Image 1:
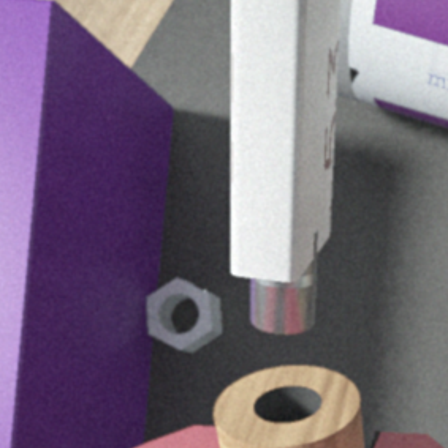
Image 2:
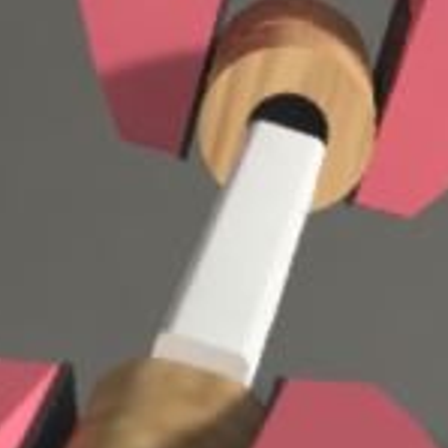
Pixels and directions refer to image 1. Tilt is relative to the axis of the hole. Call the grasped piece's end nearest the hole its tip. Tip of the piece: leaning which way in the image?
Left

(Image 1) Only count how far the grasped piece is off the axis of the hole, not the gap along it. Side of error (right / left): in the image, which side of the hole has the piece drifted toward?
Right

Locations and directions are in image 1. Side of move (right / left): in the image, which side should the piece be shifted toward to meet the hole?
Left

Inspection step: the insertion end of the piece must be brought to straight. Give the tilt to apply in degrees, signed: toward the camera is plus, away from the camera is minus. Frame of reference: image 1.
-7.8°

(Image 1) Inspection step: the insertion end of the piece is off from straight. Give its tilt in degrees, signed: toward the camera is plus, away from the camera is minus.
7.8°

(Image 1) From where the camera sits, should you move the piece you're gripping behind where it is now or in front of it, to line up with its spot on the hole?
In front

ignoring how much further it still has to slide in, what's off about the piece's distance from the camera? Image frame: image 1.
it's too far
